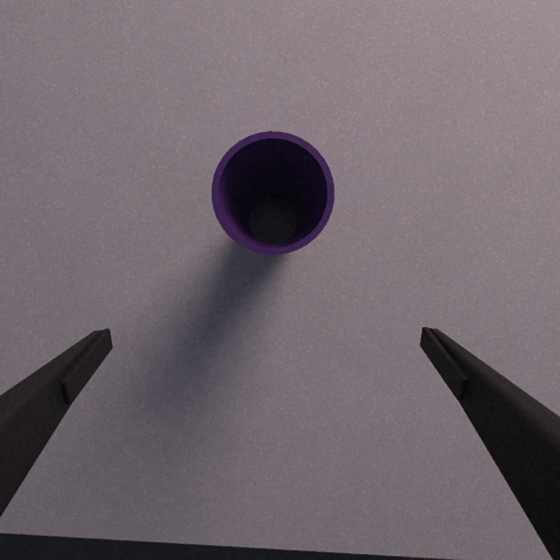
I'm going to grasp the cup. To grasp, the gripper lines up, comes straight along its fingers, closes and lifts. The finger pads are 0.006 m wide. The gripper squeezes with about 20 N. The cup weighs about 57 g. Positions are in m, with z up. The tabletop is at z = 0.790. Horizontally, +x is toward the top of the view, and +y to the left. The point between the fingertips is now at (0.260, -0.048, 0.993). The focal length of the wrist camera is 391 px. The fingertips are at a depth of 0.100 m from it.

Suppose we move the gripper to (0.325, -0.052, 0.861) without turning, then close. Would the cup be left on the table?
No
